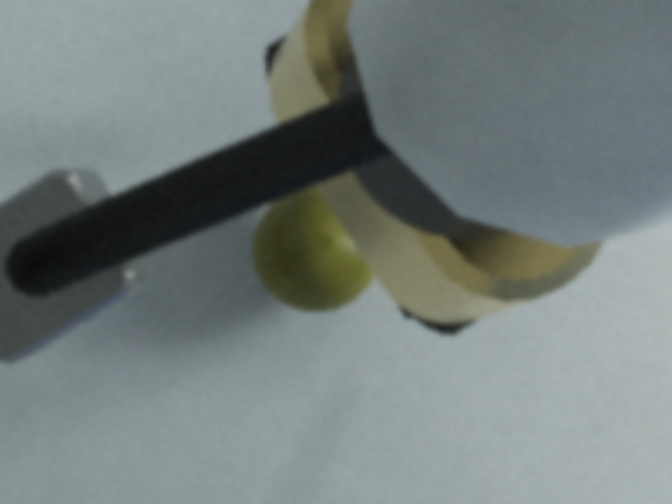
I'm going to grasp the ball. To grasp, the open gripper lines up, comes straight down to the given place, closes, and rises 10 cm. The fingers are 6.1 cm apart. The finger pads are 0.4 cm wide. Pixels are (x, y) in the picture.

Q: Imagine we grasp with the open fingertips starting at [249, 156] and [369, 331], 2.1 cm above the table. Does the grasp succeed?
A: Yes
